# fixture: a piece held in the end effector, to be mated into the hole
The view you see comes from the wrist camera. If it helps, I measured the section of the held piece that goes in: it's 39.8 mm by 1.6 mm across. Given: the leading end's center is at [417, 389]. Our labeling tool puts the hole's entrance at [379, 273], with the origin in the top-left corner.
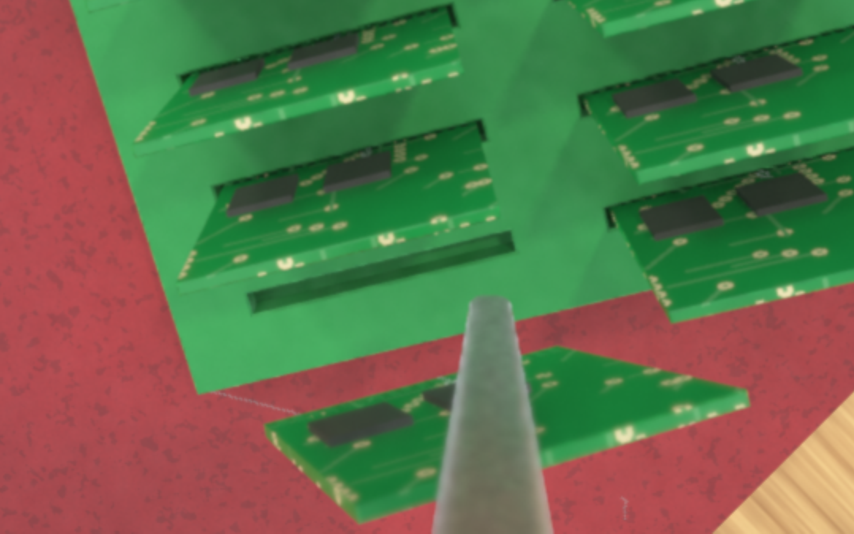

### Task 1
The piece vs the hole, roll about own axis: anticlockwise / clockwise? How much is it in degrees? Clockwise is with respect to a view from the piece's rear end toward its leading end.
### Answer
6° clockwise
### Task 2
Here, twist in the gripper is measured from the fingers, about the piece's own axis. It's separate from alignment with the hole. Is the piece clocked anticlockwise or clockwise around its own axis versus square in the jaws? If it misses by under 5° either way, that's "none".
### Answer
none
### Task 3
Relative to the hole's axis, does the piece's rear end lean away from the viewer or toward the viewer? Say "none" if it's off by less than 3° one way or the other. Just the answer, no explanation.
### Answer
toward
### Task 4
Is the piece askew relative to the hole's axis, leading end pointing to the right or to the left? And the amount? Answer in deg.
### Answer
18° left
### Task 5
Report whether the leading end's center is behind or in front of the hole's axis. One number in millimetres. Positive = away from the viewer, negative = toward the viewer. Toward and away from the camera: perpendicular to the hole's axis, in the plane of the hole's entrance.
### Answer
2.6
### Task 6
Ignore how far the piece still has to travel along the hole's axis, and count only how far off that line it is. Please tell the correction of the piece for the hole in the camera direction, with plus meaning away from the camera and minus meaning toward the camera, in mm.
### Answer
-2.6 mm
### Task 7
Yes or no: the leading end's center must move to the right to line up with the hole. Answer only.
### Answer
no
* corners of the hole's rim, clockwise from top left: [246, 294], [510, 230], [516, 252], [252, 315]
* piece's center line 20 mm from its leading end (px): [477, 415]
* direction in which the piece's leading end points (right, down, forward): [-0.26, 0.15, 0.95]
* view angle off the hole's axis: 23°
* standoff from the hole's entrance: 30.5 mm
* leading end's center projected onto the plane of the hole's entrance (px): [413, 290]
